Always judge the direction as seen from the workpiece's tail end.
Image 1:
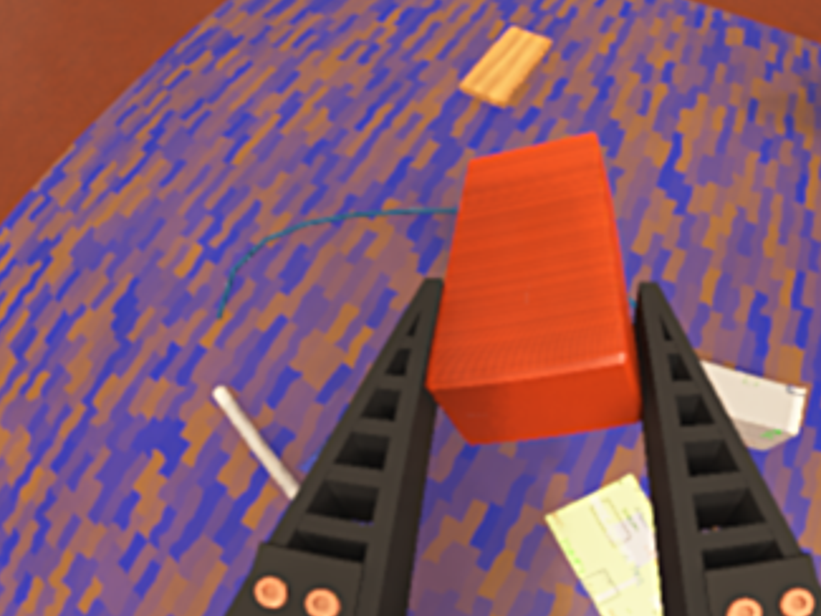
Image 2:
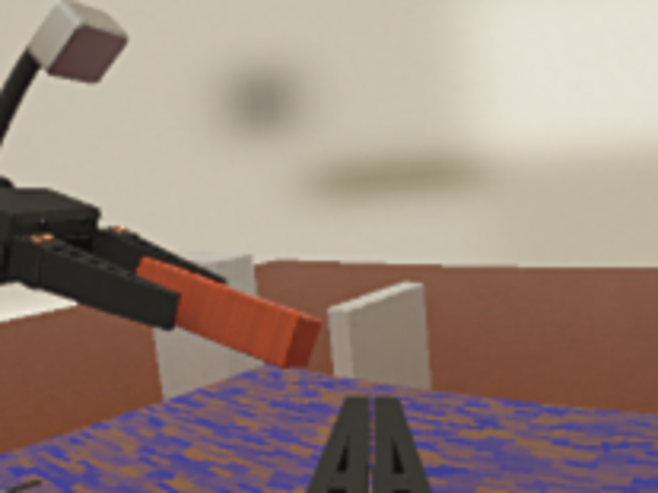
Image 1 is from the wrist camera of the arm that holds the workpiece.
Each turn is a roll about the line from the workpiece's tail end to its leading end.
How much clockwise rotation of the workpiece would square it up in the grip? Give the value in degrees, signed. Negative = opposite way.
15.3
